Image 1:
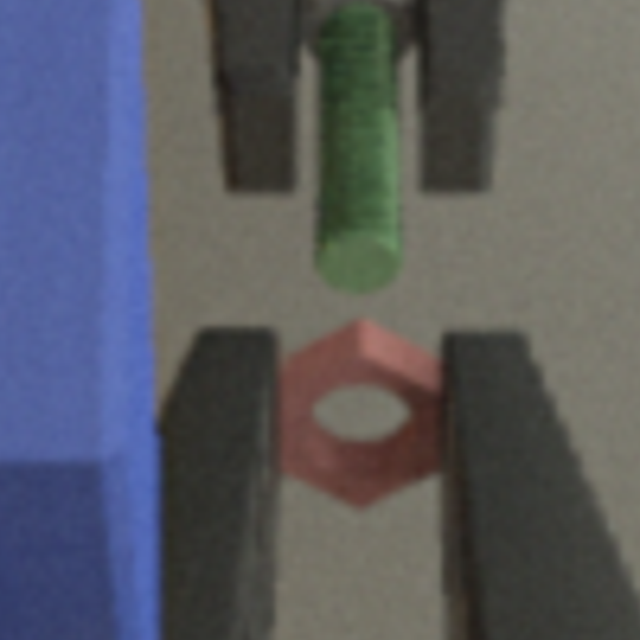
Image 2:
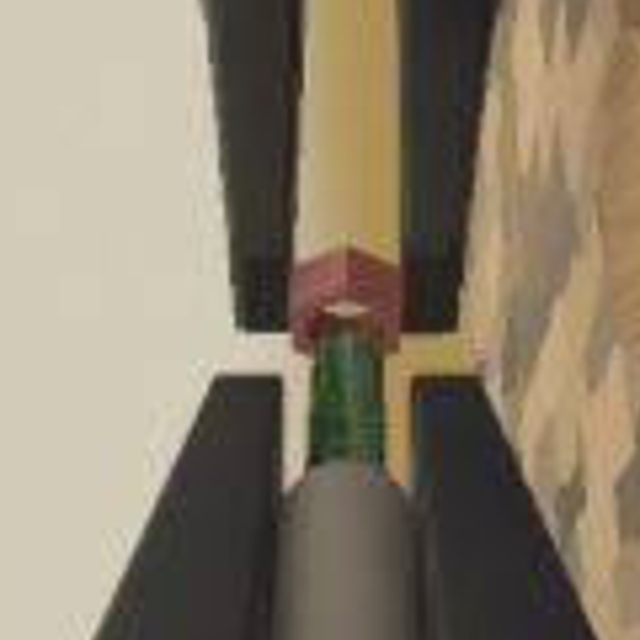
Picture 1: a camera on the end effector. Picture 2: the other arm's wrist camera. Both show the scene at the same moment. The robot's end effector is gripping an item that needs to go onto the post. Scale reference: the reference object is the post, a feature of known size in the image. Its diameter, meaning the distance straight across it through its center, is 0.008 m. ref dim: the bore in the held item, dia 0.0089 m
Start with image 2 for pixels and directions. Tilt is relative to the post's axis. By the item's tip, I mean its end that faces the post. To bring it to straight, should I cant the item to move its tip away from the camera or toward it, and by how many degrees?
Tip toward the camera, 22°

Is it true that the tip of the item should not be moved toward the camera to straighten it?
No

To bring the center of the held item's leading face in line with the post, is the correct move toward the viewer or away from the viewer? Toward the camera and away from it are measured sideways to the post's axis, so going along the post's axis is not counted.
toward

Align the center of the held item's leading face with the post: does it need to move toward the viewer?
yes

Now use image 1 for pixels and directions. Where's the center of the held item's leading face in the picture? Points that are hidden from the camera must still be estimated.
[360, 394]

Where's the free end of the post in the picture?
[358, 266]

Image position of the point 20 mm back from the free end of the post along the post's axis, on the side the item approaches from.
[359, 445]

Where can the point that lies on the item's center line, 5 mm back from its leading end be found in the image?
[360, 422]

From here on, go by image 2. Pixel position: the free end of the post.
[347, 363]

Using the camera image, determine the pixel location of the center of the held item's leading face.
[345, 331]

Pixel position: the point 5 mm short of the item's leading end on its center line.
[346, 300]

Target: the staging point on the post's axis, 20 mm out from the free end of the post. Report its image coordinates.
[347, 290]

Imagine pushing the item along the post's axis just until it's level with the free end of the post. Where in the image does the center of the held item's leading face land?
[345, 381]

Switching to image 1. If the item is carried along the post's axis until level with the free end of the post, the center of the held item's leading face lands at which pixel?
[360, 282]
